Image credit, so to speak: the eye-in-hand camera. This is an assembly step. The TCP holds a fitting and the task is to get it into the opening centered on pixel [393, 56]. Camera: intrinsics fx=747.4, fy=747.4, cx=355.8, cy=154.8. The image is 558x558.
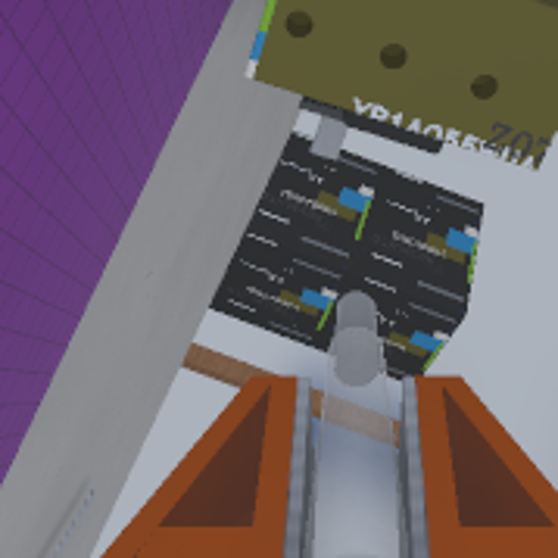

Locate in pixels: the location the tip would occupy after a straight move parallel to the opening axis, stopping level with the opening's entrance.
(358, 81)

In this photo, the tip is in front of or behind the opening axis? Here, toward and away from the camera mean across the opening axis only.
behind

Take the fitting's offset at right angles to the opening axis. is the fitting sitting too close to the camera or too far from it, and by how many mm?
too far from the camera, 4 mm

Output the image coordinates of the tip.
(356, 303)

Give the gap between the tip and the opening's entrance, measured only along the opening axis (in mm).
59 mm

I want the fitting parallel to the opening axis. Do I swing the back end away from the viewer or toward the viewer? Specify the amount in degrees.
away, 2°

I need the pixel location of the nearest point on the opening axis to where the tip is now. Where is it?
(415, 267)

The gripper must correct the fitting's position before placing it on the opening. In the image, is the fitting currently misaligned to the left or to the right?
To the left

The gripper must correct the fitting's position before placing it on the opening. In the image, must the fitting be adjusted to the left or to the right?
To the right

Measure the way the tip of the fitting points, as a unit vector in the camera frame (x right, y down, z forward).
[0.00, -0.45, 0.90]
